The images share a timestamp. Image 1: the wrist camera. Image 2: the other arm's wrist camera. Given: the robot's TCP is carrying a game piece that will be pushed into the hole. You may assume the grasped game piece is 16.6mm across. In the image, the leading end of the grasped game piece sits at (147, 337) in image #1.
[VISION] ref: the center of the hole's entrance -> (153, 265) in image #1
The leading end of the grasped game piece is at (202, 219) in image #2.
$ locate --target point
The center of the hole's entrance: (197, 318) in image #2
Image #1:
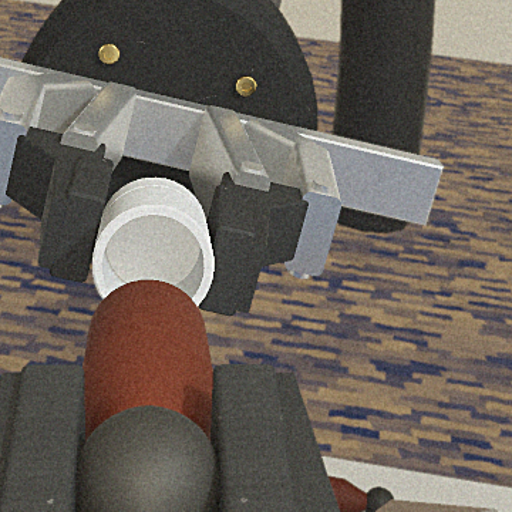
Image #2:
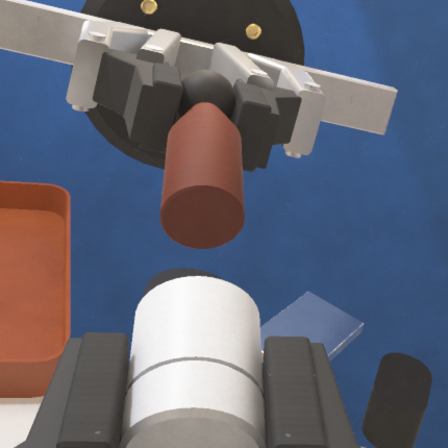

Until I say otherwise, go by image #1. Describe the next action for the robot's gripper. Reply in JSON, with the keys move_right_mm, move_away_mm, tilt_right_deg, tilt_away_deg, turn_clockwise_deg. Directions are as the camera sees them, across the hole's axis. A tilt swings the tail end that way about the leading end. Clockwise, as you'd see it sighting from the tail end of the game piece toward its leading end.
{"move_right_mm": 0.8, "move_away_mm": -2.6, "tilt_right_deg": 0, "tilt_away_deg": 0, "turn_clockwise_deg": 0}

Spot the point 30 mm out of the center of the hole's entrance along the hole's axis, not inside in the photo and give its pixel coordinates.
(153, 327)

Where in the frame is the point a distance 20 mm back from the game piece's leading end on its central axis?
(147, 395)

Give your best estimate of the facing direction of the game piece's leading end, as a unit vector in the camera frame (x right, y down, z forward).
[-0.04, -0.03, 1.00]

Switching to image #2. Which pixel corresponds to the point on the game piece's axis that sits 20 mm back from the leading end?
(203, 156)

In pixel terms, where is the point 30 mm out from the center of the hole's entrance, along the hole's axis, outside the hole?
(201, 197)

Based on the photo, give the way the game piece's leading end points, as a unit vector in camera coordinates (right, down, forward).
[0.02, 0.52, -0.85]

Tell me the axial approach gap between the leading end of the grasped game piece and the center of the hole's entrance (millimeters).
26.4

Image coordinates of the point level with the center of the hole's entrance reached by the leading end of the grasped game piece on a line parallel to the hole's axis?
(198, 329)

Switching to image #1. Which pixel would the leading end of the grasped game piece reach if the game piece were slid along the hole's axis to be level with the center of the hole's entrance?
(148, 281)
